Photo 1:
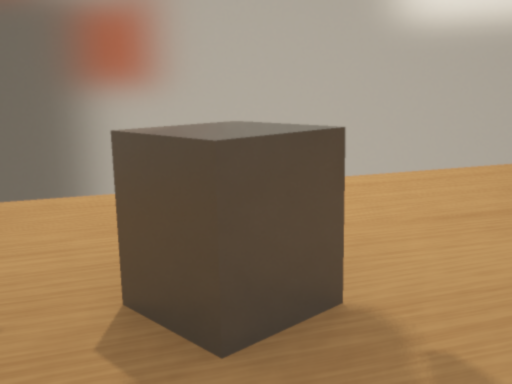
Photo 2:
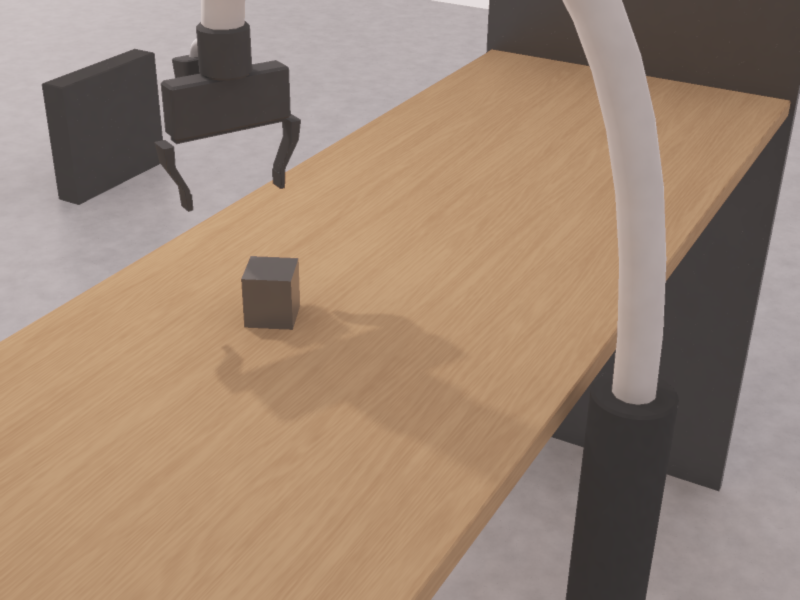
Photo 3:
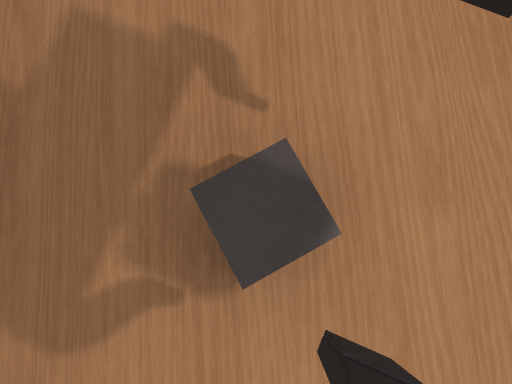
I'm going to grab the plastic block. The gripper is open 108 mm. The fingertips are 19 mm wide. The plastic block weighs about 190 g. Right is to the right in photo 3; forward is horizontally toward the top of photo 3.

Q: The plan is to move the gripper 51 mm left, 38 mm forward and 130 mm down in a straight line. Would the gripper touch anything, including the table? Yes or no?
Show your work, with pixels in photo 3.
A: Path of the gripper's tip: (423, 162) to (251, 155)
Height above the table: 144 mm to 14 mm
After 90 mm, a finger hits the plastic block at (263, 261).
Answer: Yes
